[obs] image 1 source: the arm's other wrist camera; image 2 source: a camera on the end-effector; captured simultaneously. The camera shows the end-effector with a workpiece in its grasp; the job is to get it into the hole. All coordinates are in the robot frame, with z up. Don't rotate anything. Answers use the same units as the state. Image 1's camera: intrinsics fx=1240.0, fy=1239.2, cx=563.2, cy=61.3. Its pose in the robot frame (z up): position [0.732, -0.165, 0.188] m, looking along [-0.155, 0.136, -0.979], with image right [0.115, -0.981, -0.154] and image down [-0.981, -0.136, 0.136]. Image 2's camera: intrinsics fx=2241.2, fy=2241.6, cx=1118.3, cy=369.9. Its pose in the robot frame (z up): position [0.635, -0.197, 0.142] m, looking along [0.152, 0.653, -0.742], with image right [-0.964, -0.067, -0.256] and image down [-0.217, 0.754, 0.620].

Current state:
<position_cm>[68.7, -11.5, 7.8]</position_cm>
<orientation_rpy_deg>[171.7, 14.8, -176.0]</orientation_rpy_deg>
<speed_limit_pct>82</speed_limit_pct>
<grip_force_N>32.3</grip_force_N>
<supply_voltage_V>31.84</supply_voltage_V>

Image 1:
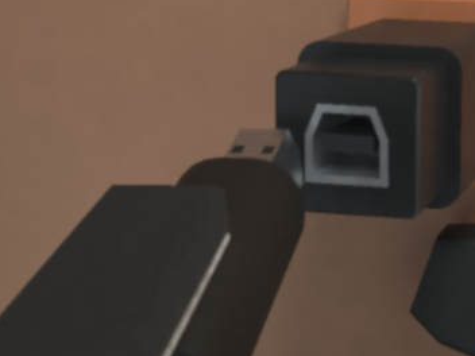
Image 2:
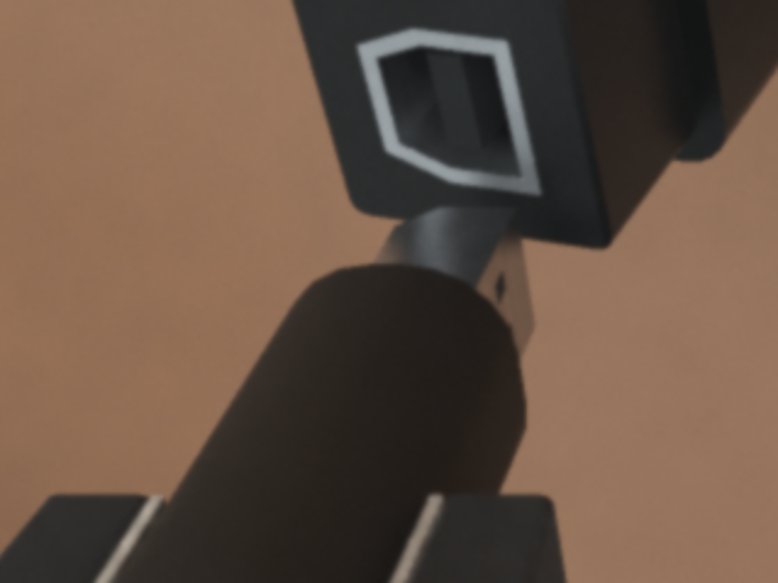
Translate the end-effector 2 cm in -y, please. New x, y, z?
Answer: [68.7, -13.5, 7.8]

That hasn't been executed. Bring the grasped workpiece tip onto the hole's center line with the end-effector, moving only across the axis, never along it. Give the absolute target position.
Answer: [68.9, -12.3, 7.8]
